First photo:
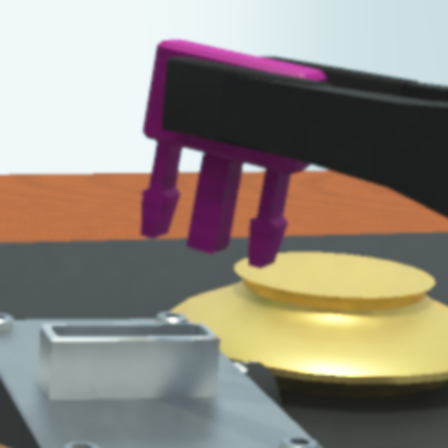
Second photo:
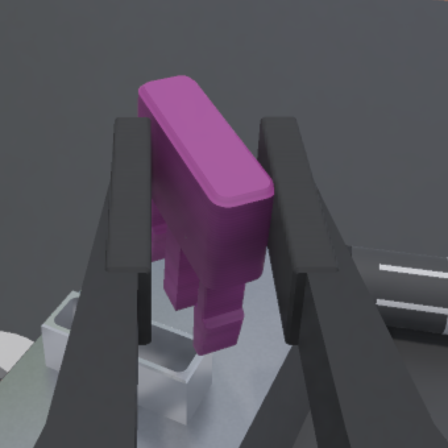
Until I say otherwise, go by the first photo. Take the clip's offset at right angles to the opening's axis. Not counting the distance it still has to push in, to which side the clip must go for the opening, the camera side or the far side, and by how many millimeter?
To the camera side, 3 mm.
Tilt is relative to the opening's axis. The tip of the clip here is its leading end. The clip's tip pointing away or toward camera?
away
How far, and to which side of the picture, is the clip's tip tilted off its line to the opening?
6° to the left
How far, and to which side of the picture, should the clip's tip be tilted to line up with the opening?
6° to the right
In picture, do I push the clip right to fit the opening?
No
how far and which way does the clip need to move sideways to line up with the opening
14 mm left
